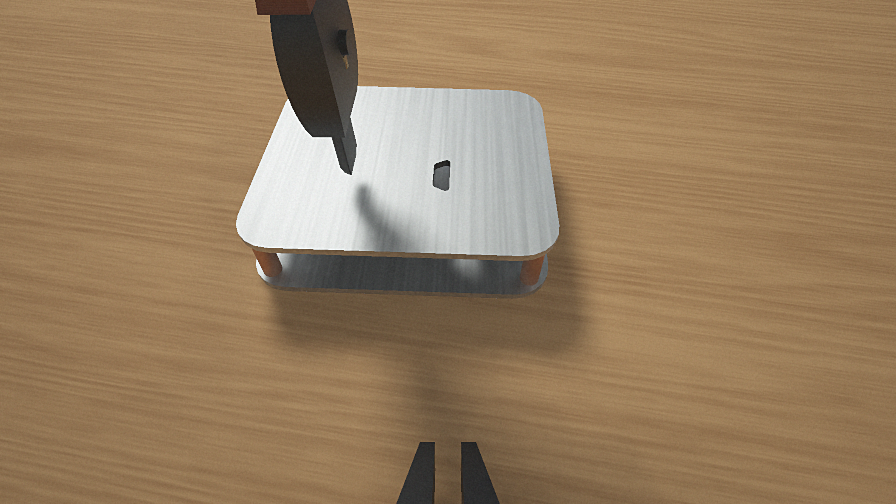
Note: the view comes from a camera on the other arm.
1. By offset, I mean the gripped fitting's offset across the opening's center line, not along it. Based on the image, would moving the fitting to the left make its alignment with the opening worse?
Yes
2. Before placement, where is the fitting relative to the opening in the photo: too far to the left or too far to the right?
It's too far to the left.
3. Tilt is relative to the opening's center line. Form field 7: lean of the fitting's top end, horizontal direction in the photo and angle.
Left, 3°
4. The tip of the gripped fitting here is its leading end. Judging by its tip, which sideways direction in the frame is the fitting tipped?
Right
